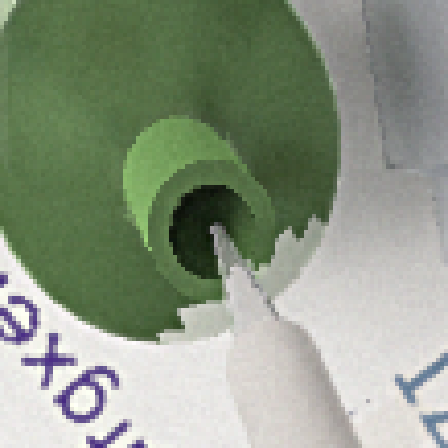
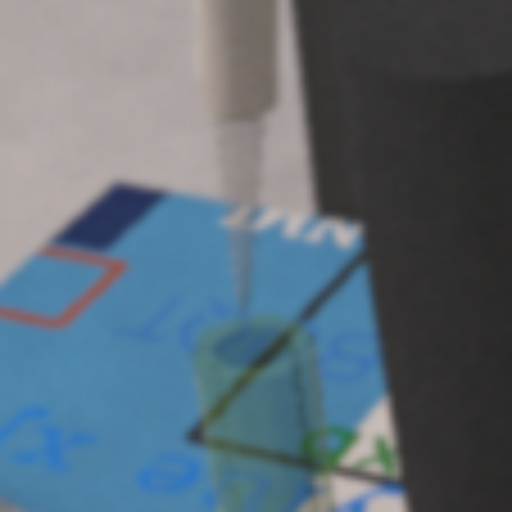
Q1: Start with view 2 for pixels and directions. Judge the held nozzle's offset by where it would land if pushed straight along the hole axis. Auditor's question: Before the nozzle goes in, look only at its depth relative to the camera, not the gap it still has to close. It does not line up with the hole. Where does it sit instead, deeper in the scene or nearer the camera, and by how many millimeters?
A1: Deeper in the scene, 1 mm
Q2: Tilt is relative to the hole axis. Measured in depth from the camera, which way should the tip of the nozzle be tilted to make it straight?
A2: Toward the camera
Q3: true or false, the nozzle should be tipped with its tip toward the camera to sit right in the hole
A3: true
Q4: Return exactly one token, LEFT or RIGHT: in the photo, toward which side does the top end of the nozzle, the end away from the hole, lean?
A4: RIGHT
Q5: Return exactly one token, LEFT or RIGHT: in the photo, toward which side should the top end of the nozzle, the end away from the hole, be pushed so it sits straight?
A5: LEFT
